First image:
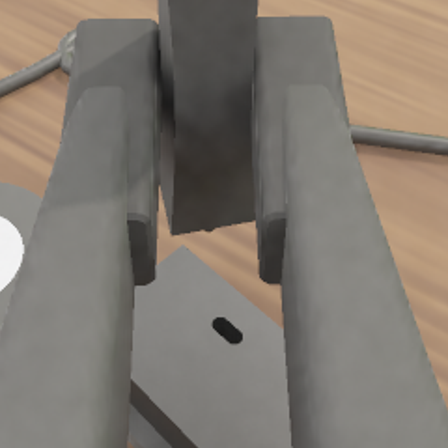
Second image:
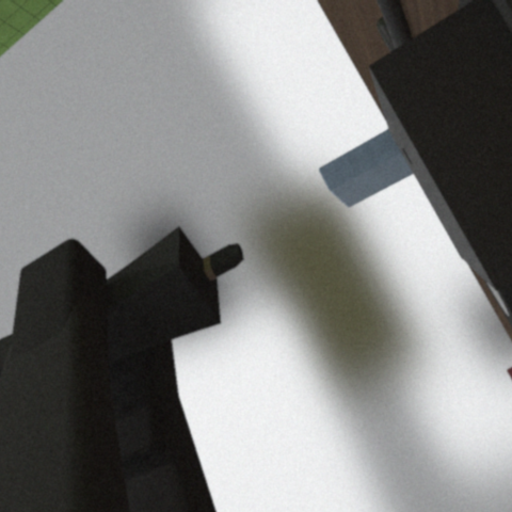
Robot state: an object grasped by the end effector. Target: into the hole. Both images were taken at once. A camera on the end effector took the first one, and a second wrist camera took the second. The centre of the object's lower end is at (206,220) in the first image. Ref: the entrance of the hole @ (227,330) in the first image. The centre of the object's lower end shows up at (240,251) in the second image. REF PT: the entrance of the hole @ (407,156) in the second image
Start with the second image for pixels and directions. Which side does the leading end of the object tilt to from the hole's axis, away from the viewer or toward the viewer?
Away
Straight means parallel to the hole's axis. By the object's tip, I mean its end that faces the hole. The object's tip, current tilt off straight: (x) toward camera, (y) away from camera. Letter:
y
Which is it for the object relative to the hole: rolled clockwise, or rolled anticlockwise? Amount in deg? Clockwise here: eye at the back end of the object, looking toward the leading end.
Clockwise, 32 deg
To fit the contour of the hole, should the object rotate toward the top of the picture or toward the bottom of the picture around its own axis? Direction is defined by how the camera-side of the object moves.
Up
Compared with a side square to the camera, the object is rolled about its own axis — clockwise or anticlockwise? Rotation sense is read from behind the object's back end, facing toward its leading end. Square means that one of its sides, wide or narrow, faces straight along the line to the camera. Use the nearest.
Clockwise
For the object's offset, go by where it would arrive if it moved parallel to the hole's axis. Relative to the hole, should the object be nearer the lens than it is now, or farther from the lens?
Nearer
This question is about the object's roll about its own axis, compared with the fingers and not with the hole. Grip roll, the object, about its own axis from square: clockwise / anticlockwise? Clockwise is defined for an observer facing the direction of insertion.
Anticlockwise
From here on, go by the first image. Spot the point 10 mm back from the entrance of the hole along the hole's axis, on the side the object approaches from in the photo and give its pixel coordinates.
(225,295)
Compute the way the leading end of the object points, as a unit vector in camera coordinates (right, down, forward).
[0.02, 0.72, 0.69]
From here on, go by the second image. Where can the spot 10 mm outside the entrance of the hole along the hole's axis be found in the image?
(336,194)
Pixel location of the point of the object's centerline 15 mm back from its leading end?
(162,293)
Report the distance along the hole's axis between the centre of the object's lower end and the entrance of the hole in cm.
2.7 cm
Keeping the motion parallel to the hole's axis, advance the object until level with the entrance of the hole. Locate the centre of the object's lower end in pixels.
(409,161)
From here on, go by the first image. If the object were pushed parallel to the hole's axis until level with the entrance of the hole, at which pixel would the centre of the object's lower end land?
(213,322)
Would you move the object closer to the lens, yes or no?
Yes
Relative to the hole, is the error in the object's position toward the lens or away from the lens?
Away from the lens
